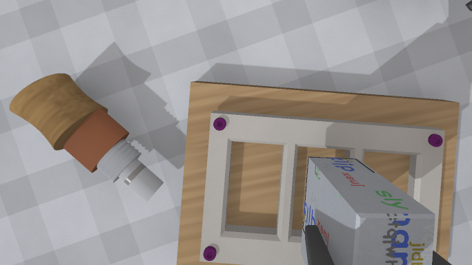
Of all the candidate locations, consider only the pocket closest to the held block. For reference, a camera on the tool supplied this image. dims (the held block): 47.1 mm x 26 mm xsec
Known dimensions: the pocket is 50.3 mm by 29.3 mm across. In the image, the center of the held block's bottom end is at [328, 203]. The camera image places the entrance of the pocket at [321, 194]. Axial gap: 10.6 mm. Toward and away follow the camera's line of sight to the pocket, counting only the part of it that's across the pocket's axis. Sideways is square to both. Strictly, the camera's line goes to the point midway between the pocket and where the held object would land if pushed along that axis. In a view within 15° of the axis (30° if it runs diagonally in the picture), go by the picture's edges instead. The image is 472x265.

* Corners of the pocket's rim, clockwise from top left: [298, 147], [351, 151], [344, 242], [291, 238]
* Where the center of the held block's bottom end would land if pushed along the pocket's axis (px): [323, 192]
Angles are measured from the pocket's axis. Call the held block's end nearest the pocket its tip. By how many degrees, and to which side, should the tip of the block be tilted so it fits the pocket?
6° to the right
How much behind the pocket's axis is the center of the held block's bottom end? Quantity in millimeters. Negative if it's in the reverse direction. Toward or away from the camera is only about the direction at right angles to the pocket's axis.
-1
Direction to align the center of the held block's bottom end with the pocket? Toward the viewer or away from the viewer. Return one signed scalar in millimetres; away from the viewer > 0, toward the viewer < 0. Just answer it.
1
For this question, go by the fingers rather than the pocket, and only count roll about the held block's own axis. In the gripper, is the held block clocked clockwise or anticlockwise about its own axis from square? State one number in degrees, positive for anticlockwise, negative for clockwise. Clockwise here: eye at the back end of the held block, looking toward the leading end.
-6
